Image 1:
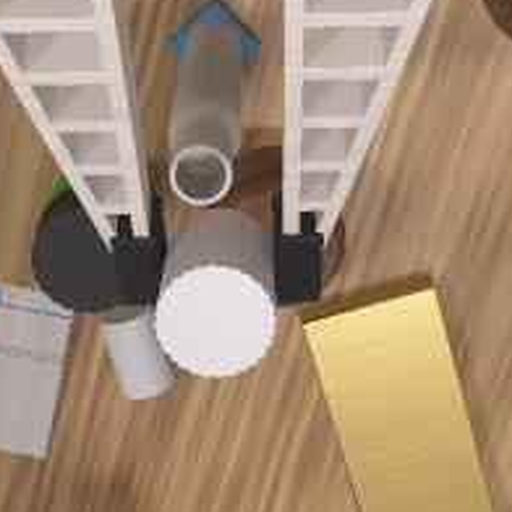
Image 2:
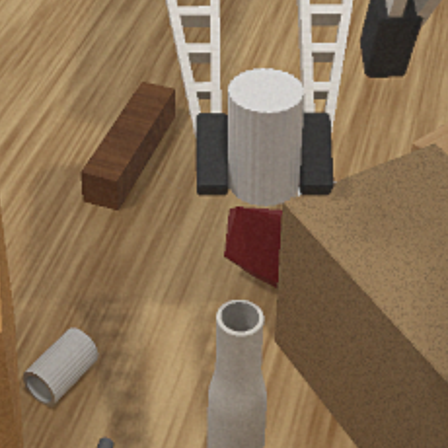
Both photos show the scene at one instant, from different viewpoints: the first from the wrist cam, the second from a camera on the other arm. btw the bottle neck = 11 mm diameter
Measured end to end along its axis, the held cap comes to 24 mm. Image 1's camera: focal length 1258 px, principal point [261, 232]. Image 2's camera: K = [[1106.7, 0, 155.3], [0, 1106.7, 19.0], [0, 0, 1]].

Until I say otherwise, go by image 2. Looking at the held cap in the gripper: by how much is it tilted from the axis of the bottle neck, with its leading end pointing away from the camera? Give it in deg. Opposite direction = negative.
-1

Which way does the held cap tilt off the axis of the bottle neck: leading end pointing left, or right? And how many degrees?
right, 1°

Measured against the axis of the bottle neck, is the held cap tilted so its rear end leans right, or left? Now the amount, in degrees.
left, 1°
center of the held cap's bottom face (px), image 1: [220, 257]
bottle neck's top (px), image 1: [200, 175]
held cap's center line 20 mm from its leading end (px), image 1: [216, 310]
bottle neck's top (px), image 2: [240, 316]
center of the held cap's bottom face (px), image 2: [263, 181]
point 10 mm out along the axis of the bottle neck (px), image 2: [241, 286]
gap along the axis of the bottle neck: 41.2 mm
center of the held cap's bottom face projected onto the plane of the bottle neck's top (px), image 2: [257, 317]
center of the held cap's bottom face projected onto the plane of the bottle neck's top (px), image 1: [223, 175]
